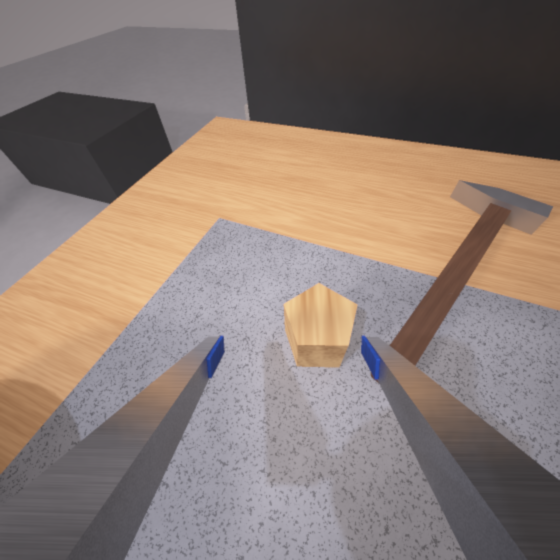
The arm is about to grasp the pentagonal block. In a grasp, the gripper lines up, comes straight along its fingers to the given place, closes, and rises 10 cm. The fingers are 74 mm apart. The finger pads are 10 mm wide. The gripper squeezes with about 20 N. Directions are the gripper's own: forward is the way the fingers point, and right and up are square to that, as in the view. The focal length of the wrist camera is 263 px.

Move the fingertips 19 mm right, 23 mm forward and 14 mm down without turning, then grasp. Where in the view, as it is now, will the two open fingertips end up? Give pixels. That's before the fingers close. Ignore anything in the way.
(264, 347) and (380, 347)

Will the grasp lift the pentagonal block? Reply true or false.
false
